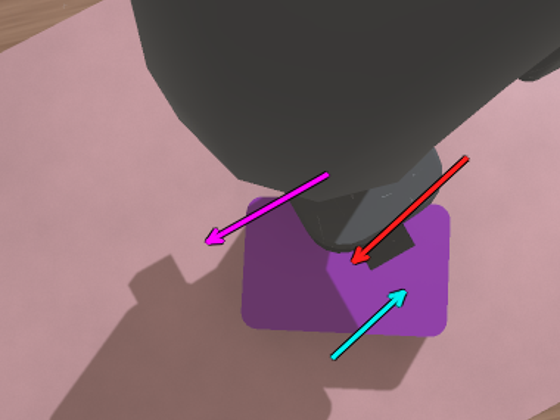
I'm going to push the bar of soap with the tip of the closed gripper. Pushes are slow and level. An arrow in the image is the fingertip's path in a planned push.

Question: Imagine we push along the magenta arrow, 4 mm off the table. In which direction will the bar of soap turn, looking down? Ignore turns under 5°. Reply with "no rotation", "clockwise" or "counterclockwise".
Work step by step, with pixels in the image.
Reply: The push goes from (326, 174) to (208, 241).
In the image, it goes mostly left.
The center of mass is at (345, 266).
The push's line passes above the center of mass.
Pushing left, above the center of mass, turns it counterclockwise.
Answer: counterclockwise
